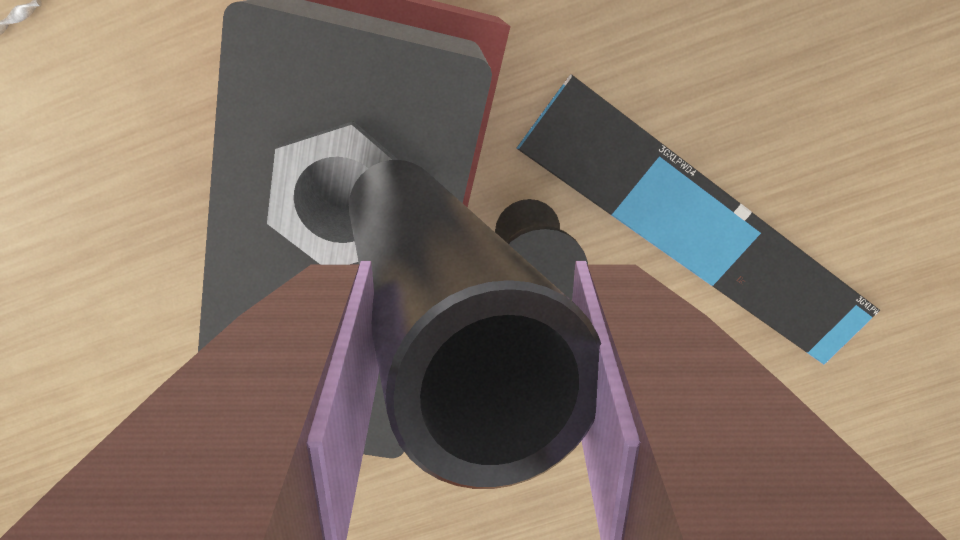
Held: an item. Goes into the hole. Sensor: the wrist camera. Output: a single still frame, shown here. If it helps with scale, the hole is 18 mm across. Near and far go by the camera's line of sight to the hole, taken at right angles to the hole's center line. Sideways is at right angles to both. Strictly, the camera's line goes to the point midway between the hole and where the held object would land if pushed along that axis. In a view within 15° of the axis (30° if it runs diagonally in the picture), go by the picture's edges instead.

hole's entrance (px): [339, 201]
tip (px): [396, 206]
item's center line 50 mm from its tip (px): [440, 284]
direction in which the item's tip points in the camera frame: [-0.22, -0.27, 0.94]
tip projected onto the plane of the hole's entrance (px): [398, 192]

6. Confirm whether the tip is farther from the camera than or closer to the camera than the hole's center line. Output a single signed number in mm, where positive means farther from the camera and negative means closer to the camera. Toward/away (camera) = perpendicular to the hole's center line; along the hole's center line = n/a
-5.7

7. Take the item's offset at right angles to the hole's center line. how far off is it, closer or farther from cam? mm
closer, 5.7 mm

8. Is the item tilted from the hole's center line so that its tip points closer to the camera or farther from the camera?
farther

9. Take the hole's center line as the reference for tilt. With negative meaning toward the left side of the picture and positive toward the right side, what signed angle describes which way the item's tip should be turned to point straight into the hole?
+6°
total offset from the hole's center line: 11.9 mm
